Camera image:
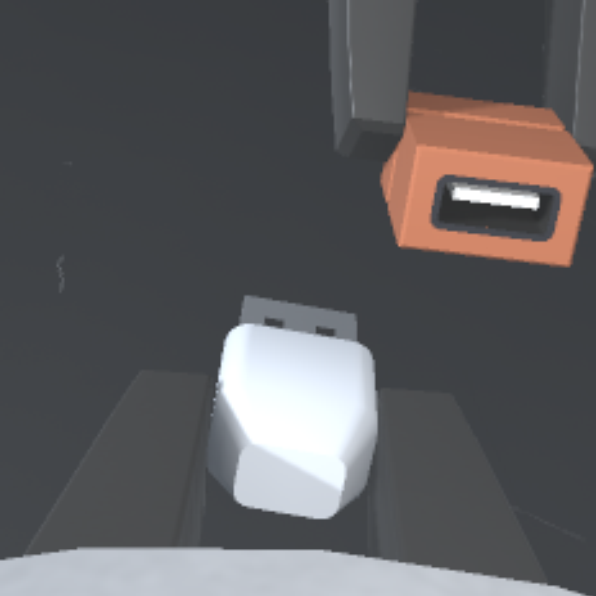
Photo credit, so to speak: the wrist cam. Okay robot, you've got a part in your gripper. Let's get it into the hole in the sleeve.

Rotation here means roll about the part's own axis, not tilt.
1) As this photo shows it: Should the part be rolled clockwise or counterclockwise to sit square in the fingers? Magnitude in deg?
6 deg counterclockwise
